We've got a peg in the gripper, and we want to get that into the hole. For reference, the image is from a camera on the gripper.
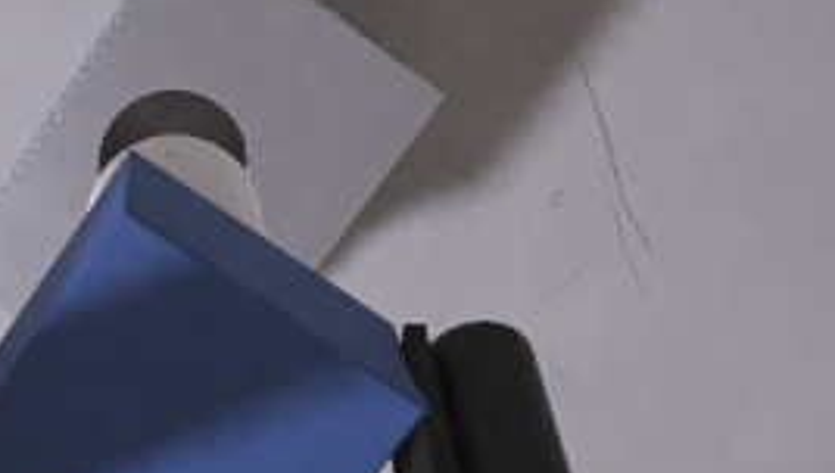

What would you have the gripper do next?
It's lined up and straight, so push it straight in.
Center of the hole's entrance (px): (173, 165)
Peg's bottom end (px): (174, 220)
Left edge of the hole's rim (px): (98, 165)
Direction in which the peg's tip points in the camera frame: [0.00, -0.34, 0.94]
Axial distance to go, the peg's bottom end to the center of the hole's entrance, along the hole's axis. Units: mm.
Unclear when looking along the axis: probably 22 to 49 mm. A look from the side would help.
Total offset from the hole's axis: 0.1 mm
